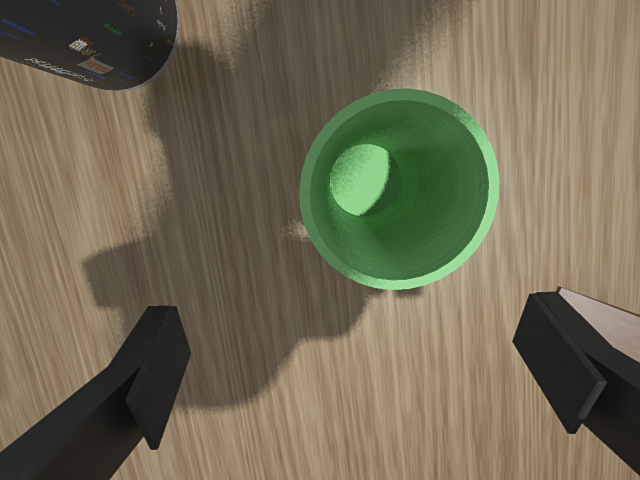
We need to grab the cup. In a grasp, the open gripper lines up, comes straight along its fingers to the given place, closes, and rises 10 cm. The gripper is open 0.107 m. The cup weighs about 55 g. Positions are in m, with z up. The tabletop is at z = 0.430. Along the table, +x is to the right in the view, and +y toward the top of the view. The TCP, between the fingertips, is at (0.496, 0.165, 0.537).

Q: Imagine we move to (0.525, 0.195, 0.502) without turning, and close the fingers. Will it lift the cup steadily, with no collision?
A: Yes

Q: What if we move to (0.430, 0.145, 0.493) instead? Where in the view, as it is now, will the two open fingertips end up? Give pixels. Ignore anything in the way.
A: (74, 326) and (314, 317)
